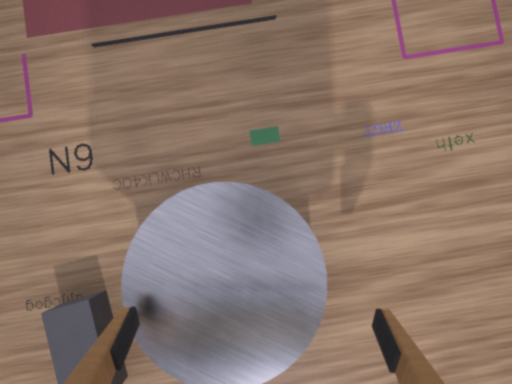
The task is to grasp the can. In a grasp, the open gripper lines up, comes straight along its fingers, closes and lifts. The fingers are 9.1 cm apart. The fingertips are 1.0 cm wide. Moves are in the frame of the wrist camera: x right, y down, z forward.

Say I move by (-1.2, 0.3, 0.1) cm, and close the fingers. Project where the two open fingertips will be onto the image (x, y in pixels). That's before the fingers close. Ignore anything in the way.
(107, 320) and (340, 322)

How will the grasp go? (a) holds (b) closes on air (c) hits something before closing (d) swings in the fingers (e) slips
b

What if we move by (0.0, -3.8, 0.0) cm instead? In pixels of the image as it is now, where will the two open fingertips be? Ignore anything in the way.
(138, 216) and (373, 218)
